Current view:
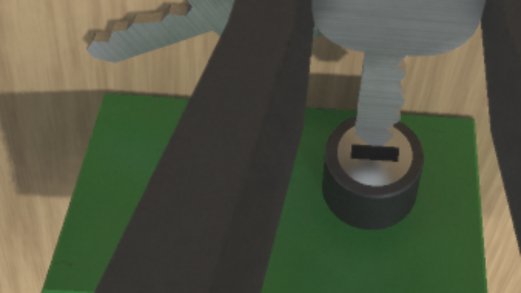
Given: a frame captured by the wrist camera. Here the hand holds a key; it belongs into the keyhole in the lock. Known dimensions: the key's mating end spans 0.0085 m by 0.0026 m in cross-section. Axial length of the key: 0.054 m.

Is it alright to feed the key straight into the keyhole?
Yes. It's lined up and straight, so push it straight in.
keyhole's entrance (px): [374, 153]
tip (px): [376, 139]
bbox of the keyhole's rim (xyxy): [350, 144, 398, 162]
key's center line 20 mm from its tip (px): [386, 71]
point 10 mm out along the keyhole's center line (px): [379, 121]
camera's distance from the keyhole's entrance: 17.7 cm
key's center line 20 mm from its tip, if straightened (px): [386, 71]
